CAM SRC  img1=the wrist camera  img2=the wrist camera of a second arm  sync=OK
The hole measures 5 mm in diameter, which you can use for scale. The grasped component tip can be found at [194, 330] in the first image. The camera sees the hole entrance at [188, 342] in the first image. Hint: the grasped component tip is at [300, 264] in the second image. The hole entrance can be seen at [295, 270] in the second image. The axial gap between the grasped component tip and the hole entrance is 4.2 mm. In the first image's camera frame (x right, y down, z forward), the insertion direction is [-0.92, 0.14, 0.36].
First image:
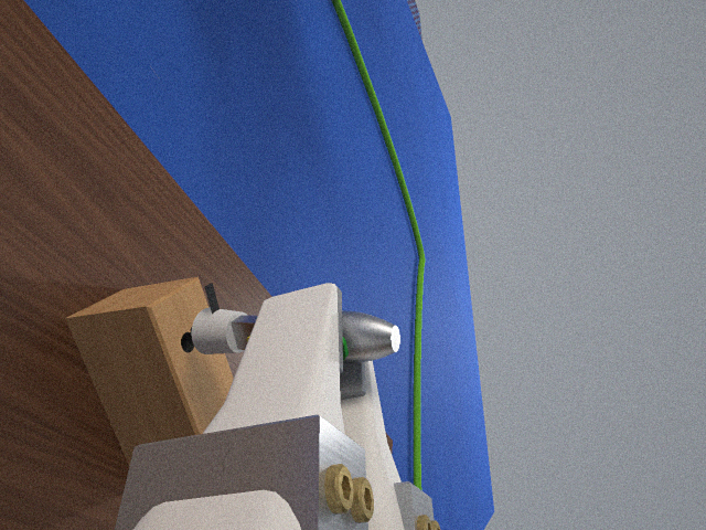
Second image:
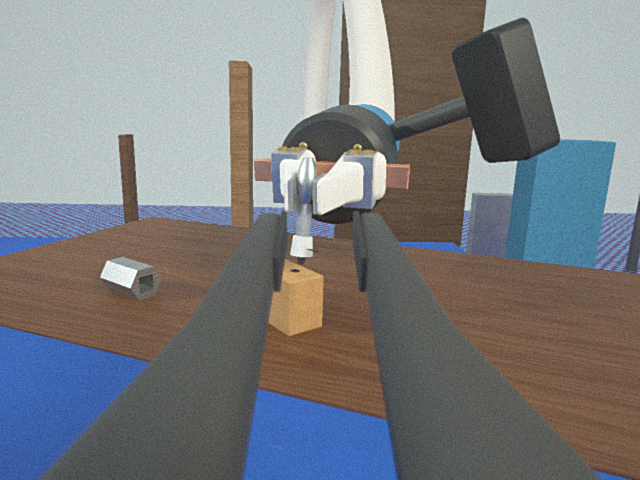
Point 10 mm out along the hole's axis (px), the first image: [218, 339]
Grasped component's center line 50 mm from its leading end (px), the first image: [368, 337]
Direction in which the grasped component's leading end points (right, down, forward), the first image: [-0.90, 0.03, 0.44]
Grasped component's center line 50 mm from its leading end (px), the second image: [307, 169]
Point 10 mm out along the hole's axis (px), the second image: [295, 252]
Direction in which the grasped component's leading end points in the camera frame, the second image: [-0.08, 0.99, 0.11]
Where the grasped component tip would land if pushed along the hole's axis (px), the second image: [300, 272]
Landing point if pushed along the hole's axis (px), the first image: [181, 331]
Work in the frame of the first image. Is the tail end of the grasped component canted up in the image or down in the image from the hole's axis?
Down
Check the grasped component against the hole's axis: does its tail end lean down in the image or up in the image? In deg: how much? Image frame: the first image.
Down, 7°
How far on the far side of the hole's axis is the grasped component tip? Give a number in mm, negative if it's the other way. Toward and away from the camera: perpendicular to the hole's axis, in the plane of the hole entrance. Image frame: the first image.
-2.3
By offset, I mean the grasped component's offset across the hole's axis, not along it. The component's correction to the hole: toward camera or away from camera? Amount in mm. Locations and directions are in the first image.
Away from camera, 2.3 mm.
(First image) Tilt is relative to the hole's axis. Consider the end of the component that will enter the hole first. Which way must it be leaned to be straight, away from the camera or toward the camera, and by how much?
Toward the camera, 5°
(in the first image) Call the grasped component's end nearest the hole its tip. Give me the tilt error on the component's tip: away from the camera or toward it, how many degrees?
Away from the camera, 5°
